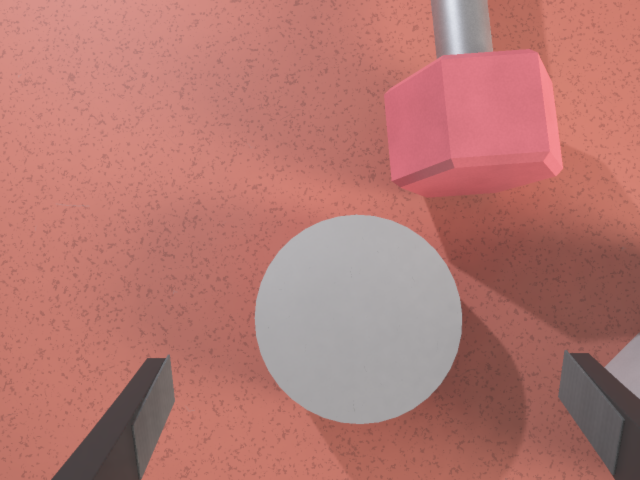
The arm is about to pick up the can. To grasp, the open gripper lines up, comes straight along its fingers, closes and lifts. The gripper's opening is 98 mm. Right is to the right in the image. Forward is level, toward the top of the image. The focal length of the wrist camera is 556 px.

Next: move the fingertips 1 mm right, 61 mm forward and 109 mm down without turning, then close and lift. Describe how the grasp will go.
It slips out as the fingers close.

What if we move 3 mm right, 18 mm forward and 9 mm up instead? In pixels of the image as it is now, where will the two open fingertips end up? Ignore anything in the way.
(178, 306) and (586, 301)

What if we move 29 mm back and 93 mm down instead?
(231, 422) and (470, 420)

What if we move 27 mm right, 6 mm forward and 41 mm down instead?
(289, 342) and (589, 338)

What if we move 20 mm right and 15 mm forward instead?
(251, 318) and (635, 314)

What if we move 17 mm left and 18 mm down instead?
(131, 369) and (474, 365)

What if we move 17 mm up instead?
(151, 387) and (593, 383)
